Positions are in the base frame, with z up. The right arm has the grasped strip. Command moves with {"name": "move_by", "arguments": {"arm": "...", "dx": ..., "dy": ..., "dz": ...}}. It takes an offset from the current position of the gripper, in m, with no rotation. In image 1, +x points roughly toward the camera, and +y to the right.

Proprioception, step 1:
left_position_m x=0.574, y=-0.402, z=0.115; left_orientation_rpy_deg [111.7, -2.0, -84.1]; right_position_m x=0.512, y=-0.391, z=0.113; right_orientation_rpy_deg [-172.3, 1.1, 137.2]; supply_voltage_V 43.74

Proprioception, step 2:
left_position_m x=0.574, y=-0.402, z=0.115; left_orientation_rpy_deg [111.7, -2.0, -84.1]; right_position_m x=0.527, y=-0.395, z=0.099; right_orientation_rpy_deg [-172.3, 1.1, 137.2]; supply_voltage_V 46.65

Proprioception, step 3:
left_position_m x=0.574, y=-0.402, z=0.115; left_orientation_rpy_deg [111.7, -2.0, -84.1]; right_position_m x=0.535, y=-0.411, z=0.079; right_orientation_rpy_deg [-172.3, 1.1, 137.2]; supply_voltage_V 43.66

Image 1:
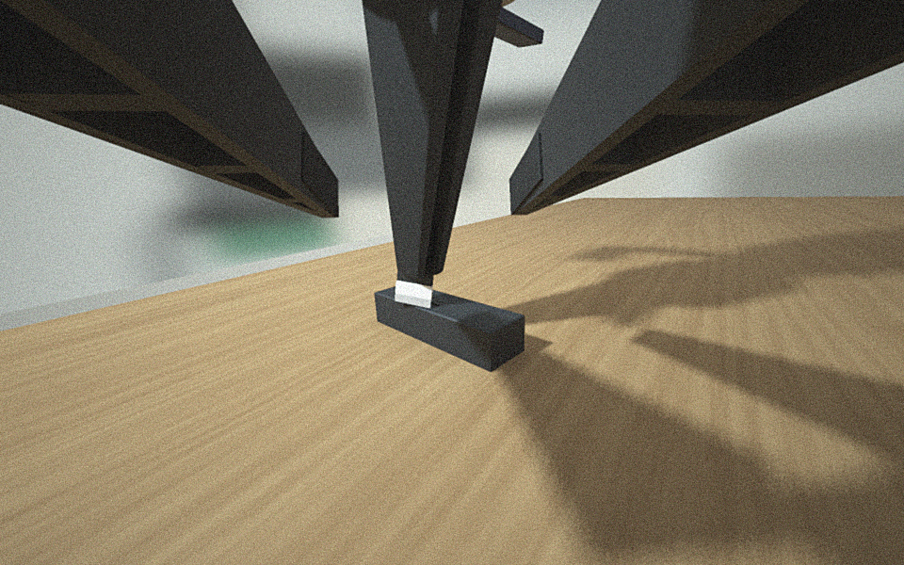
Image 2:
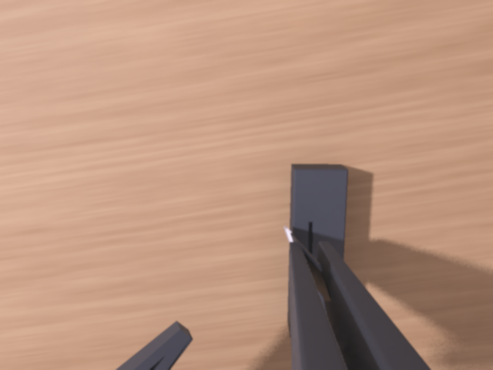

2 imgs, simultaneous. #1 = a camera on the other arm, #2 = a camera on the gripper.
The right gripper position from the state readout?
x=0.535, y=-0.411, z=0.079
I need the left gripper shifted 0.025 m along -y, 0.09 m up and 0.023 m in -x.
{"name": "move_by", "arguments": {"arm": "left", "dx": -0.023, "dy": -0.025, "dz": 0.090}}
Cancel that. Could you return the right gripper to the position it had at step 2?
{"name": "move_by", "arguments": {"arm": "right", "dx": -0.008, "dy": 0.016, "dz": 0.020}}
